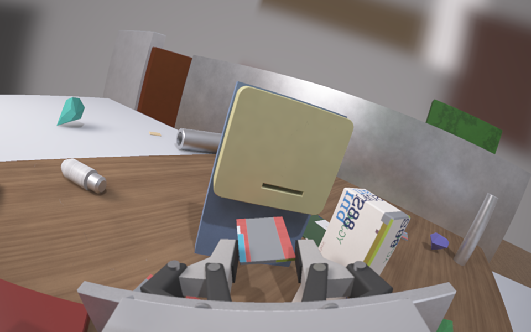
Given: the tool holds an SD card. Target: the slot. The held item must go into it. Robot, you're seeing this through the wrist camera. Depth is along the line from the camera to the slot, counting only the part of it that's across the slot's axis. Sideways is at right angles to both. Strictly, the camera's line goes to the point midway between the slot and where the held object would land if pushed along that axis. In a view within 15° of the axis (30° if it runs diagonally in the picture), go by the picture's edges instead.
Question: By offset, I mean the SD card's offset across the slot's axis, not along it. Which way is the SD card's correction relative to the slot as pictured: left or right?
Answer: Right
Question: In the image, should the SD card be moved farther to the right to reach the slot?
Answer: Yes
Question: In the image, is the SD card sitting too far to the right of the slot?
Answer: No
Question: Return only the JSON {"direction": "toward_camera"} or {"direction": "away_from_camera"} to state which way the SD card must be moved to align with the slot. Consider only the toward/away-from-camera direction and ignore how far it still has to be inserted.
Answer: {"direction": "toward_camera"}
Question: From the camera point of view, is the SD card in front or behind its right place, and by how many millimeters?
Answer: Behind, 4.8 mm
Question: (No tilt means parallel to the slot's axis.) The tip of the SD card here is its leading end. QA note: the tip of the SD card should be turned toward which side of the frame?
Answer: Left
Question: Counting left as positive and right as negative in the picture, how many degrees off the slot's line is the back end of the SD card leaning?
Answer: 4°
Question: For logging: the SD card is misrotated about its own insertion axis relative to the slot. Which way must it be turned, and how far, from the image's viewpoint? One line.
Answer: clockwise 17 degrees
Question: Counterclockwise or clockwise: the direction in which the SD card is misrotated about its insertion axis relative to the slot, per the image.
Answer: counterclockwise
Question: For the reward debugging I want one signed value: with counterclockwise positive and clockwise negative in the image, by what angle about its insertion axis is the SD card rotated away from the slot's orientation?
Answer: 17°
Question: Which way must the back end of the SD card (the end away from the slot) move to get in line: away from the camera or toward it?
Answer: Toward it
